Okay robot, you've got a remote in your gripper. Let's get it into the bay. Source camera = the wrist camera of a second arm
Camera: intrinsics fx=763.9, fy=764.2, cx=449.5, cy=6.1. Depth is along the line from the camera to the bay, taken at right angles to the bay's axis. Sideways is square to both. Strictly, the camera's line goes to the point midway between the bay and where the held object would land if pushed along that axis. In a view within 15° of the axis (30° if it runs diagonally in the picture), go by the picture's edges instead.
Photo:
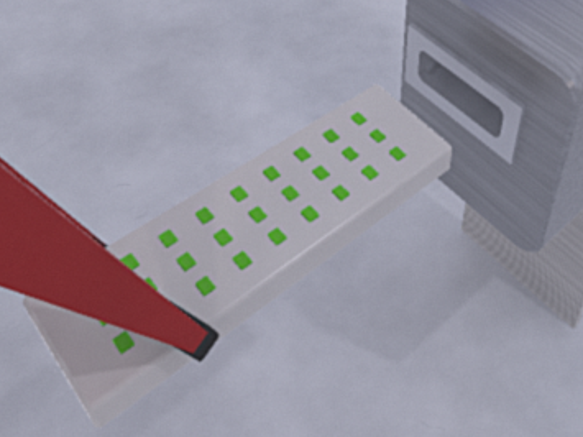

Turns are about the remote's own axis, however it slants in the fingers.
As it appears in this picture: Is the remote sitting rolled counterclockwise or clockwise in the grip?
clockwise

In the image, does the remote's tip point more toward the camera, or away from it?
away
